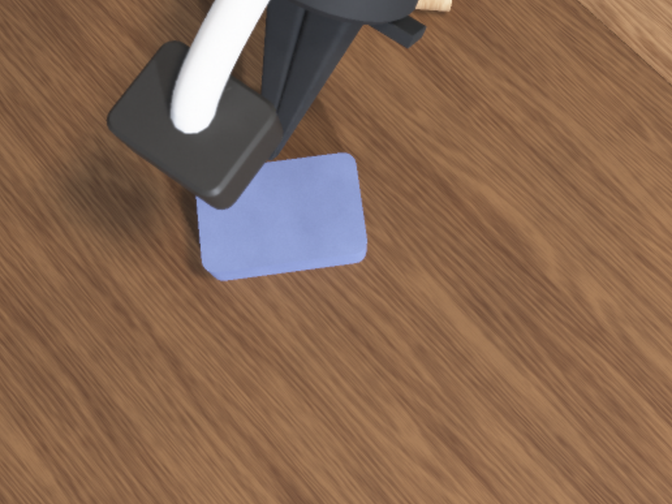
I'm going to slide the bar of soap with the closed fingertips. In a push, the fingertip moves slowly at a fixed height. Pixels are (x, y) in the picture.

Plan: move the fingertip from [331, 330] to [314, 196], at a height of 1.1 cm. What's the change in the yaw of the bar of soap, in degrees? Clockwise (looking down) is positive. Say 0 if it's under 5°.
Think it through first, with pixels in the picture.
In the picture, it goes mostly up.
The center of mass is at [282, 217].
The push's line passes right of the center of mass.
Pushing up, right of the center of mass, turns it counterclockwise.
Answer: -48
